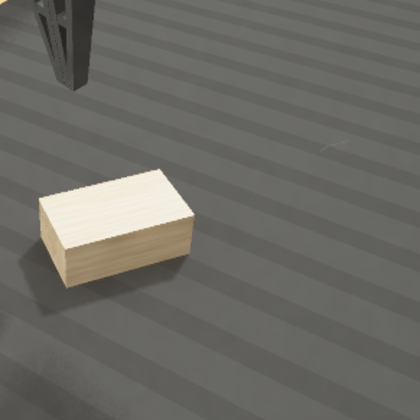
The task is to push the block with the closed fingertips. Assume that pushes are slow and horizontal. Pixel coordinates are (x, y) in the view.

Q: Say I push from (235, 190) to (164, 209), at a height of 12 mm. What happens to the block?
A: It slides along with almost no turn.
